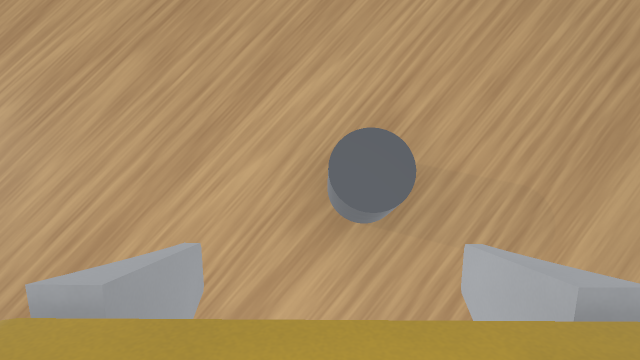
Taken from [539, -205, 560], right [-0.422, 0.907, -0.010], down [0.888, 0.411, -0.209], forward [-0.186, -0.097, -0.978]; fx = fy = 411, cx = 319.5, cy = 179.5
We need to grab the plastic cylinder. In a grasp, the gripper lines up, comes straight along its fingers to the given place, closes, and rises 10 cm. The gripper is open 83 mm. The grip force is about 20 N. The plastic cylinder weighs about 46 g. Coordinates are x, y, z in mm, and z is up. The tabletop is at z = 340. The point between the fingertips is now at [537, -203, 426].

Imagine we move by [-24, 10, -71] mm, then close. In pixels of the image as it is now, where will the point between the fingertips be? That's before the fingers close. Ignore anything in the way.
[367, 229]

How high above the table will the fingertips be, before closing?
15 mm

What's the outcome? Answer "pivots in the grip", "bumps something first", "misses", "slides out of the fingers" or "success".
slides out of the fingers
